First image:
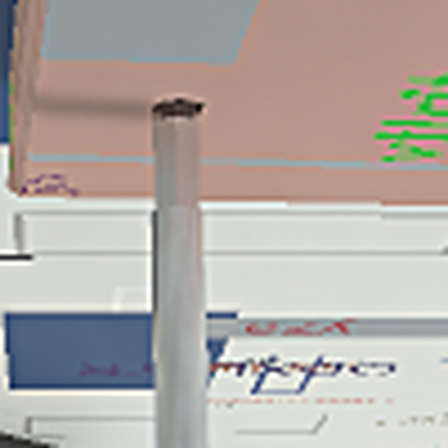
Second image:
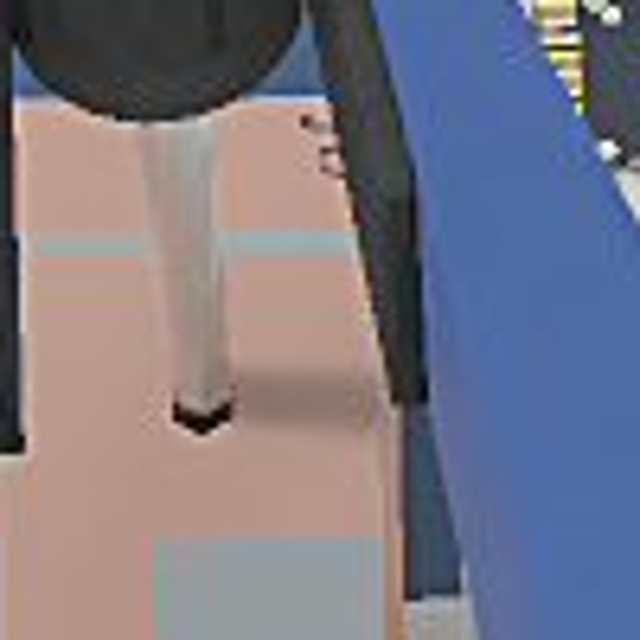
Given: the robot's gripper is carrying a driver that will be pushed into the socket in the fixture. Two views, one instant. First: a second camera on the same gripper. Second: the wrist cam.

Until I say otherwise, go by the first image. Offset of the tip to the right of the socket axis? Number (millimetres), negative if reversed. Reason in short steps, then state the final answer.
Tip at [175, 121], socket at [177, 108]
Gap along the axis ≈ 1.0 mm
Pushed straight in, it lands at [175, 112]
Its miss has a component of 2.2 px to the left
Scale that way ≈ 9.68 px/mm
Offset = 2.2 / 9.68 = 0.2 mm
Answer: -0.2
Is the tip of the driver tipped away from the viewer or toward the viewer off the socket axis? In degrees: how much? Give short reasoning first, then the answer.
If it were straight, the driver would be seen about 69° from end-on
It's seen about 69° from end-on
Its back end leans 69 - 69 = 0°
Answer: 0 degrees
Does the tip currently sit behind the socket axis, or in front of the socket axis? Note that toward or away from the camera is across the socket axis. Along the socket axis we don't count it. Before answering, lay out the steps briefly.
The first image: tip at [175, 121], socket at [177, 108]
The second image: tip at [203, 388], socket at [202, 404]
Let g be the gap along the axis, d the offset away from the first image's camera, and s the offset to the right in the first image
s ≈ -0.2 mm
In the first image it looks 1.3 mm out along the axis: 0.93 g + 0.36 d = 1.3
In the second image it looks 1.4 mm out along the axis: 0.44 g + 0.9 d = 1.4
Solving: g = 1.0 mm, d = 1.1 mm
Answer: Behind
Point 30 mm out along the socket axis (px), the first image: [183, 393]
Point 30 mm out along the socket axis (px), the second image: [180, 230]
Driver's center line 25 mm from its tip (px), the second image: [185, 243]
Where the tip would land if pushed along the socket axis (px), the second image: [203, 393]
